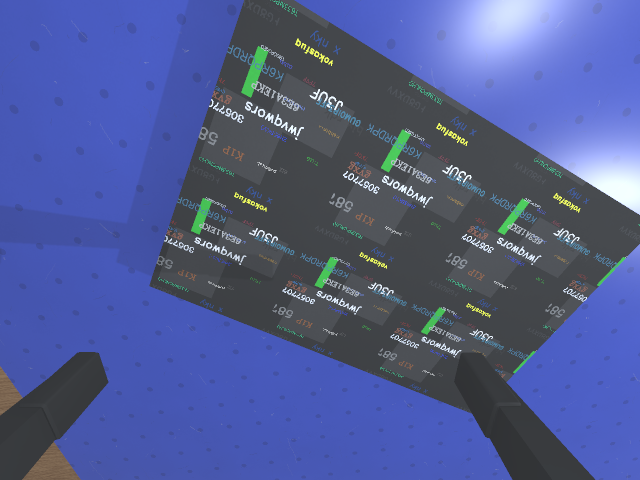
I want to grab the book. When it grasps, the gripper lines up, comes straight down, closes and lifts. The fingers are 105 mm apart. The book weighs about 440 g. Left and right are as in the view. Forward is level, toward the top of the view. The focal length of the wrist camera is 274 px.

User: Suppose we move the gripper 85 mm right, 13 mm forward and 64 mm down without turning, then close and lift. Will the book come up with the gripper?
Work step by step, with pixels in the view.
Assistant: Open fingertips: [360, 246] and [566, 247]
Their height above the table: 10 mm
Way in: a finger hits the book at [591, 245].
Answer: No
